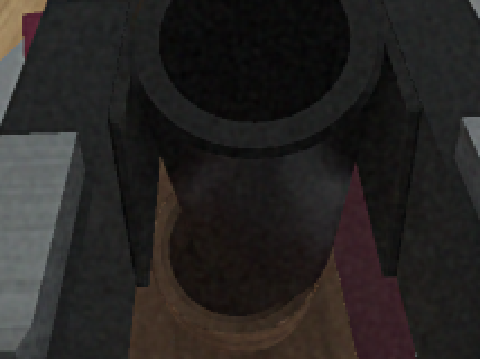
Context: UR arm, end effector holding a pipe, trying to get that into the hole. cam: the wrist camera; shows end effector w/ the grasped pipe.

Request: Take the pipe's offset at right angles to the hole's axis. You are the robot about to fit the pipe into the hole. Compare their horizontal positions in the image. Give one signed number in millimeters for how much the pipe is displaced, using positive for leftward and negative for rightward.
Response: -5 mm
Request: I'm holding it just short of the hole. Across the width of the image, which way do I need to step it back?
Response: To the left.
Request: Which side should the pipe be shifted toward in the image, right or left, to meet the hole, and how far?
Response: Left, 5 mm
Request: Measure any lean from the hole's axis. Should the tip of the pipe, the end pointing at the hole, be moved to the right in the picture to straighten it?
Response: No
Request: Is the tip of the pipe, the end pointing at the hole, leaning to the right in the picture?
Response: Yes
